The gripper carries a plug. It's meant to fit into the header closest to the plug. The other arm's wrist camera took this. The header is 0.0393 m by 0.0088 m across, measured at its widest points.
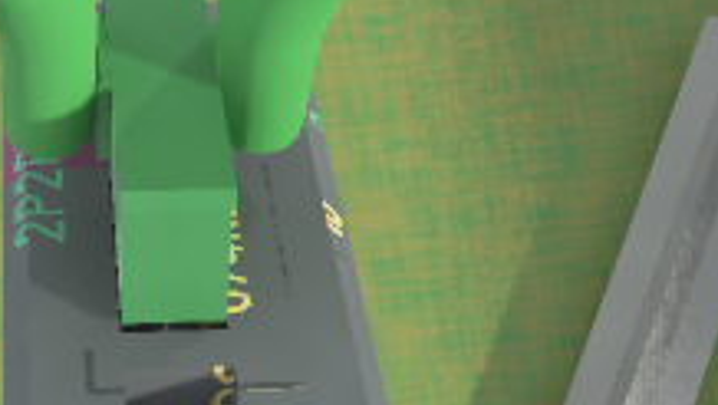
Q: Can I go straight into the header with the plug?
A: Yes. It's lined up and straight, so slide it straight in.
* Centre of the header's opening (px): [158, 185]
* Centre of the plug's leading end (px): [158, 180]
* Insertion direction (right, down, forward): [0.00, 0.81, 0.58]
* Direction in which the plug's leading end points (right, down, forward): [0.00, 0.81, 0.58]
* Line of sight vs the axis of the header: 53.1°
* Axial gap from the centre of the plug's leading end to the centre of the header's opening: 0.6 mm
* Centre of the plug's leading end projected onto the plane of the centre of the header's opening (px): [158, 185]
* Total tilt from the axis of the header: 0.0°
